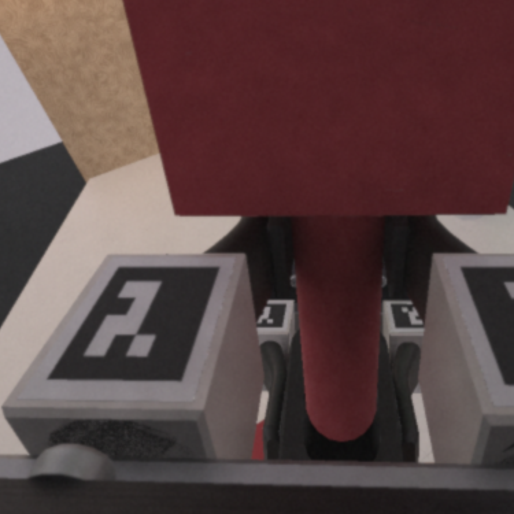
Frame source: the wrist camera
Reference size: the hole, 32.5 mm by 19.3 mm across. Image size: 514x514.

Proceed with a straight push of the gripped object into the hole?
Yes. It's lined up and straight, so push it straight in.
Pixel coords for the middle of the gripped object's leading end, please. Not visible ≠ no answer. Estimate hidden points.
x=340, y=368
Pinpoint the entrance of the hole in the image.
x=340, y=395
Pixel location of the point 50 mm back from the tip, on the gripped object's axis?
x=337, y=209
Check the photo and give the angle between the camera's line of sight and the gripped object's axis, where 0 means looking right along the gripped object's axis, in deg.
30°
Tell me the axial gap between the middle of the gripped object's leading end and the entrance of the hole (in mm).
11 mm
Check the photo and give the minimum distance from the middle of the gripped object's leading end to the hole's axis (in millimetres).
0 mm
